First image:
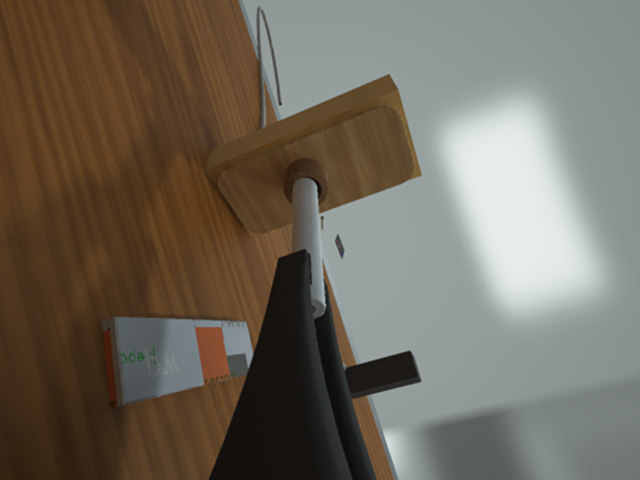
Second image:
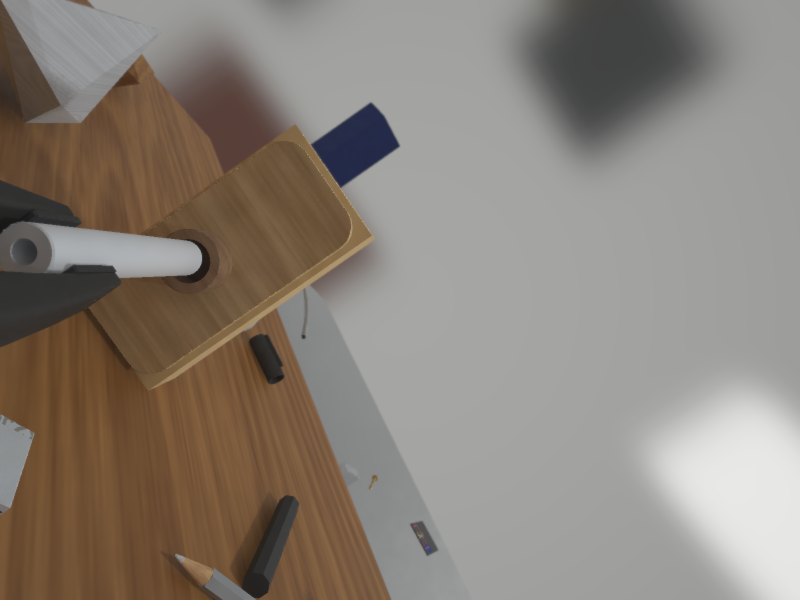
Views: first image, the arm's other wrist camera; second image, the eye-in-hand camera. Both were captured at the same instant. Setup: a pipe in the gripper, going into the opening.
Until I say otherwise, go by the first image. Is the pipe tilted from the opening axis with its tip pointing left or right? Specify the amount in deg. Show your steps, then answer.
Tip at (304, 188)
50 mm back along its center line: (306, 246)
If it were straight, that would be at (306, 246)
The difference has a component of 0.3 px left
At about 2.17 px/mm, that's 0.3 / 2.17 = 0.1 mm
Its back end leans asin(0.1 / 50) = 0° that way
Answer: 0 deg
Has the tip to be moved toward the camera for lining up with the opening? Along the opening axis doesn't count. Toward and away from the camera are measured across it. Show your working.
The first image: tip at (304, 188), opening at (306, 190)
The second image: tip at (184, 257), opening at (188, 261)
Let g be the gap along the axis, d the offset away from the first image's camera, and s the offset to the right in the first image
s ≈ -0.9 mm
In the first image it looks -1.2 mm out along the axis: 0.53 g + 0.85 d = -1.2
In the second image it looks -1.2 mm across the axis (down is positive): 0.97 d - 0.26 s = -1.2
Solving: g = 0.1 mm, d = -1.5 mm
Answer: no
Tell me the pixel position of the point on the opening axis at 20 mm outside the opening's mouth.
(307, 211)
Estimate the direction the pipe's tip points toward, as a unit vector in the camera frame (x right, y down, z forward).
[-0.04, -0.64, 0.76]
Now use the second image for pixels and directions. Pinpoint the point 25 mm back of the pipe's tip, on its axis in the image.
(154, 256)
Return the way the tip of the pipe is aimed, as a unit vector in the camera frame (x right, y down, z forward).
[0.01, -0.06, 1.00]
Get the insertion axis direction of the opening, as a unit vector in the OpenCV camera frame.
[0.01, -0.06, 1.00]
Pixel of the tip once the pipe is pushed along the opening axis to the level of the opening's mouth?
(184, 257)
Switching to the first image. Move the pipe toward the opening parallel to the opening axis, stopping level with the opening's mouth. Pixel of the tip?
(304, 188)
